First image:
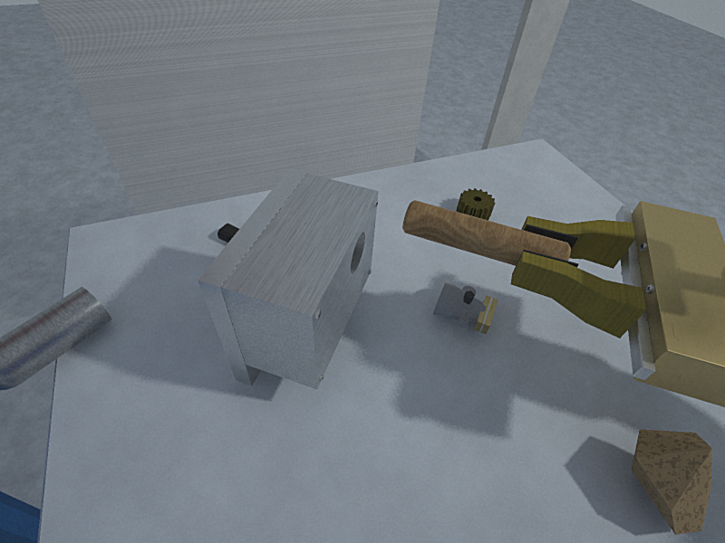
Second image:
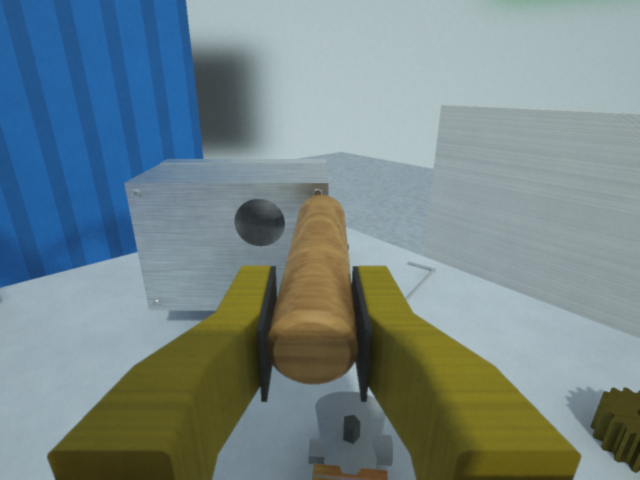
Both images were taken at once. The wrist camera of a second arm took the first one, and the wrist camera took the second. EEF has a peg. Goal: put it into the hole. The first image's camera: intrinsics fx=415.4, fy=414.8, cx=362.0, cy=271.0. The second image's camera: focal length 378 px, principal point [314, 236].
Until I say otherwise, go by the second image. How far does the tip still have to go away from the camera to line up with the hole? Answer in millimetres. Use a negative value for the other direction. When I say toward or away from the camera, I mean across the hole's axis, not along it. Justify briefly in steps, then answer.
The second image: tip at [321, 215], hole at [259, 223]
The first image: tip at [407, 215], hole at [358, 253]
Let g be the gap along the axis, d the offset away from the second image's camera, and s the offset to the right in the second image
s ≈ 29.7 mm
In the second image it looks -13.6 mm out along the axis: 0.37 g + 0.91 d - 0.18 s = -13.6
In the first image it looks 23.7 mm out along the axis: 0.98 g + 0.12 d + 0.17 s = 23.7
Solving: g = 21.2 mm, d = -17.7 mm
Answer: +17.7
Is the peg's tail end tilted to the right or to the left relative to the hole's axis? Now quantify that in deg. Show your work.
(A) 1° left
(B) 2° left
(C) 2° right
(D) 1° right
Tip at [321, 215]
50 mm back along its center line: [318, 263]
If it were straight, that would be at [324, 263]
The difference has a component of 5.9 px to the left
At about 2.86 px/mm, that's 5.9 / 2.86 = 2.1 mm
Its tail end leans asin(2.1 / 50) = 2° that way, so its tip points to the right
Answer: B
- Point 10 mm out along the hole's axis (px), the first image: [373, 257]
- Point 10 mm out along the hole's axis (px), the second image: [257, 229]
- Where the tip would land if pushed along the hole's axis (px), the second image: [320, 202]
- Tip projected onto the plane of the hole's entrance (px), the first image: [375, 207]
